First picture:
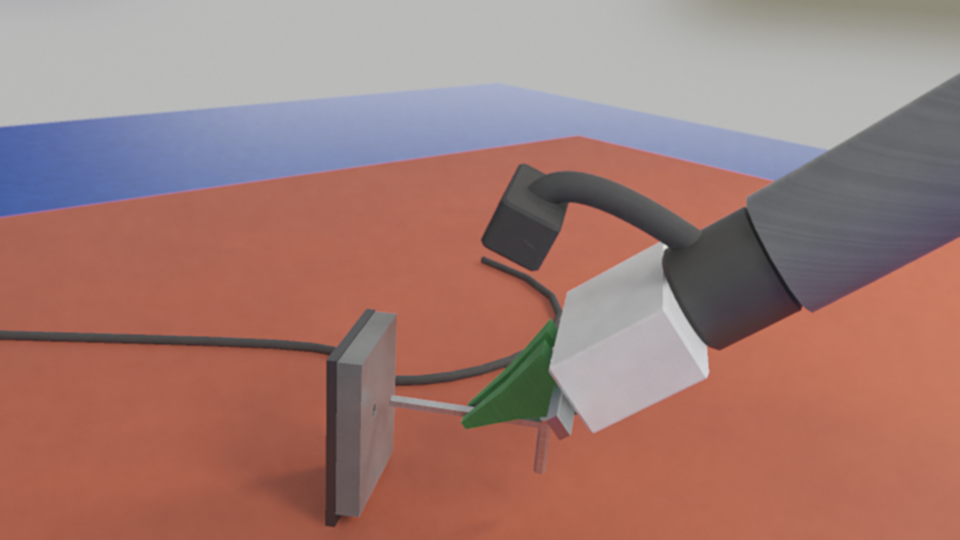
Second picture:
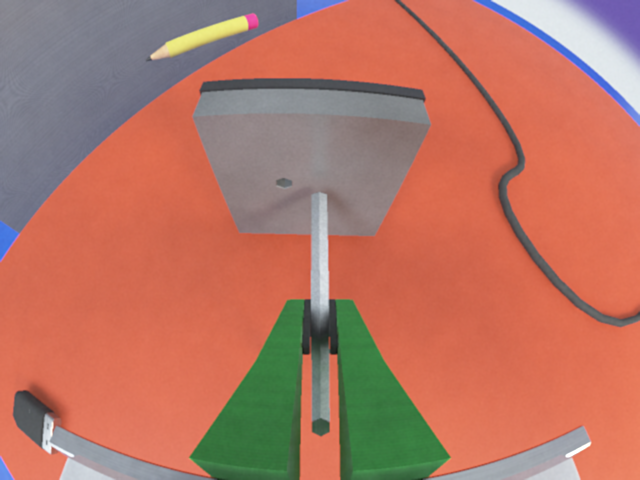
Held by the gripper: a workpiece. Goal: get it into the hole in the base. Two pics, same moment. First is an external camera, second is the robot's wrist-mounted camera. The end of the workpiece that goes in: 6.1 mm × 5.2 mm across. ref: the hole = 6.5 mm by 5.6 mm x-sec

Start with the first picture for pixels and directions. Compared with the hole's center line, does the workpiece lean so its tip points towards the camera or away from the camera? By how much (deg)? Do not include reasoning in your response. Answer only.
1° towards
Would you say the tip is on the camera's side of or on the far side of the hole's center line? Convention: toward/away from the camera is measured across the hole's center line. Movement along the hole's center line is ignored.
Far side
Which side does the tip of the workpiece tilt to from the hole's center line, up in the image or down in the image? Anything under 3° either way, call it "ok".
ok
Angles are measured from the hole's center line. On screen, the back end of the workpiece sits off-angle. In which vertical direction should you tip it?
Up
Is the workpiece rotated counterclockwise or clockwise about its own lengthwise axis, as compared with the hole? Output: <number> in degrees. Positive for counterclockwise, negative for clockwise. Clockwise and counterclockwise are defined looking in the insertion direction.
+3
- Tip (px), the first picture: (390, 400)
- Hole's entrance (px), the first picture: (374, 410)
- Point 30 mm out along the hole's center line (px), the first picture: (436, 417)
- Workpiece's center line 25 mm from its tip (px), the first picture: (441, 408)
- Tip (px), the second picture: (319, 195)
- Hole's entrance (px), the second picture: (284, 183)
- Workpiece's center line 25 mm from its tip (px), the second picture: (319, 264)
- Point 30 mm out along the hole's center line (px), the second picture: (278, 263)
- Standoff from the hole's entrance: 4.8 mm
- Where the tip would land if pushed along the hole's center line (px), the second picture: (319, 184)
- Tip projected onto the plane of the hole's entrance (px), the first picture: (380, 399)
